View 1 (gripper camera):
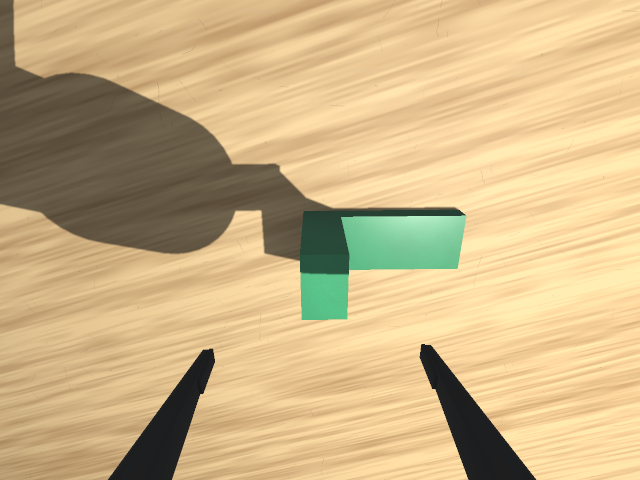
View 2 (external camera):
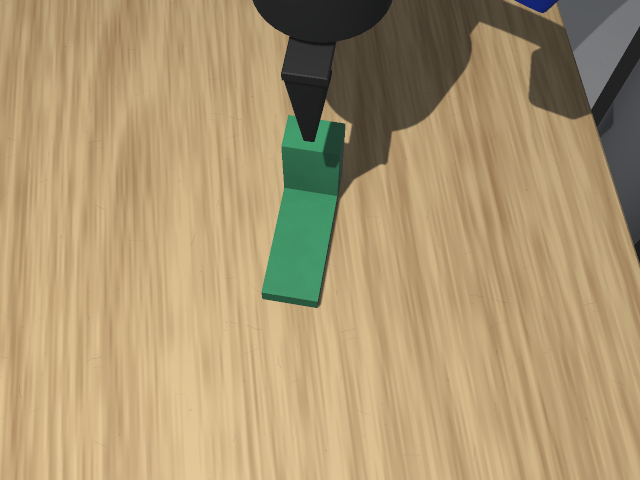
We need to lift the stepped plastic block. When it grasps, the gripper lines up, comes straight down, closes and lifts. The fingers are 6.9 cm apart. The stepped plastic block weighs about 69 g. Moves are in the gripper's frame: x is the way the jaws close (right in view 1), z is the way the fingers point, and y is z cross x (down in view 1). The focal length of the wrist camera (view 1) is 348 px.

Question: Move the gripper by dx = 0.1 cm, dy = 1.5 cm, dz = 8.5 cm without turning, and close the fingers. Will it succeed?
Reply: Yes

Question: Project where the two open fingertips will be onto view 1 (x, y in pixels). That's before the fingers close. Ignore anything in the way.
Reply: (258, 273) and (377, 270)
